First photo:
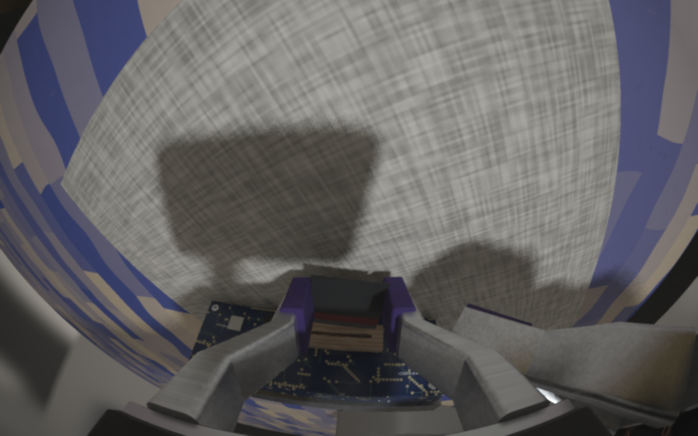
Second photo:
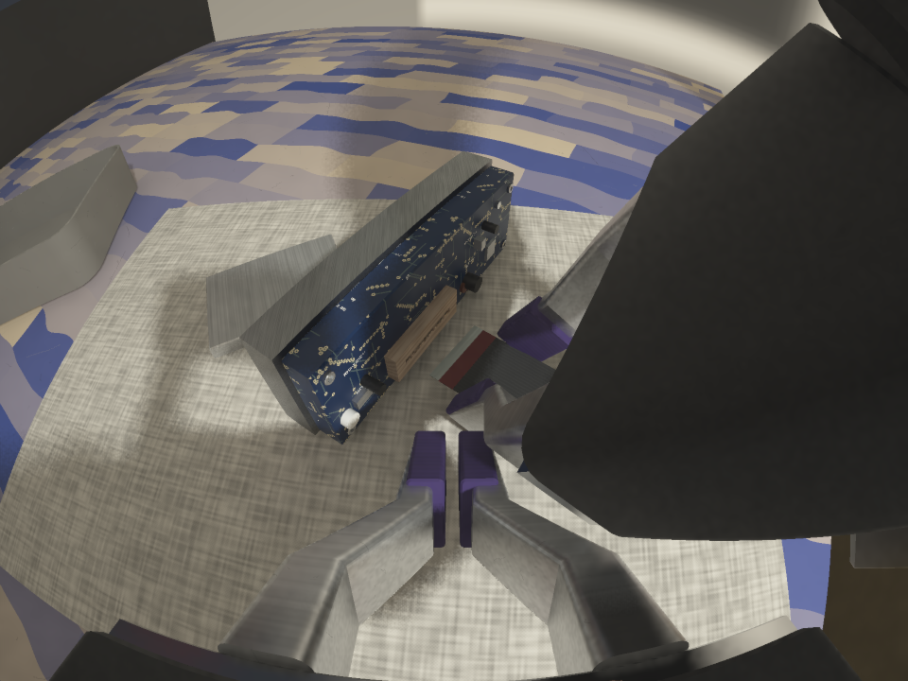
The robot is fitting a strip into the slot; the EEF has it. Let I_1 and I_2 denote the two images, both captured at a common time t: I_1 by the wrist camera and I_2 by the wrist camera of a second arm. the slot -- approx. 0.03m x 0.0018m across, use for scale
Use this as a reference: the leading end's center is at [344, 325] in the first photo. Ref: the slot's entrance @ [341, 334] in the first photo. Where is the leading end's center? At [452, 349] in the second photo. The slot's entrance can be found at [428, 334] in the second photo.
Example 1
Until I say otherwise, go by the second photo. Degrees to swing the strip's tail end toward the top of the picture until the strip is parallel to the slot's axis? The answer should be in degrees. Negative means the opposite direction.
4

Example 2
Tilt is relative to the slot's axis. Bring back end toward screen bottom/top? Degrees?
Toward screen top, 4°

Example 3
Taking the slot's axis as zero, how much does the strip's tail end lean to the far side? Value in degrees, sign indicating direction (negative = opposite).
-2

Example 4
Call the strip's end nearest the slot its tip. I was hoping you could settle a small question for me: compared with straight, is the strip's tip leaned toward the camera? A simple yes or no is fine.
No

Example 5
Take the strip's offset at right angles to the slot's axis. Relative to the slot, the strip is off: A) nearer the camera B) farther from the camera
A

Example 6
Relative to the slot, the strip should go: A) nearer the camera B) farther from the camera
B

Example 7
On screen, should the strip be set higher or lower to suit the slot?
higher

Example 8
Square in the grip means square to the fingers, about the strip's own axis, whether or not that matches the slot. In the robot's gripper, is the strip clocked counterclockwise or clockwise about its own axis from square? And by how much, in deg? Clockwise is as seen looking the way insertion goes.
5 degrees clockwise
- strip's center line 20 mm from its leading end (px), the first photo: [347, 303]
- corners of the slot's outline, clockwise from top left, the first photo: [311, 330], [371, 334], [371, 337], [311, 333]
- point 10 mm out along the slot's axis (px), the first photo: [340, 325]
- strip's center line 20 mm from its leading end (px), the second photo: [499, 375]
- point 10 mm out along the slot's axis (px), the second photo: [451, 345]
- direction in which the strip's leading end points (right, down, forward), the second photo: [-0.82, -0.46, 0.35]
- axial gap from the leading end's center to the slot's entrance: 11.8 mm
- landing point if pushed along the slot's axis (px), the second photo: [426, 336]
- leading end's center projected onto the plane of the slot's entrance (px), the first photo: [345, 336]
